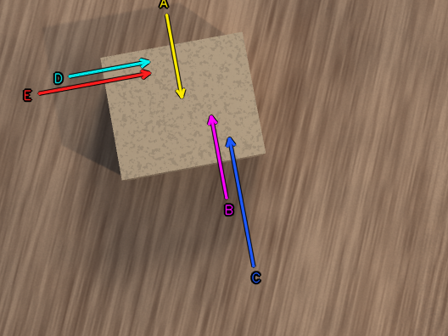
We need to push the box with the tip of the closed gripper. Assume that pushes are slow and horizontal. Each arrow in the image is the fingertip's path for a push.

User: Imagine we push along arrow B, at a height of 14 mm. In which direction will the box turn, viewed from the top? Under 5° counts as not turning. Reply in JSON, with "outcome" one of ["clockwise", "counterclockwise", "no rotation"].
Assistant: {"outcome": "counterclockwise"}
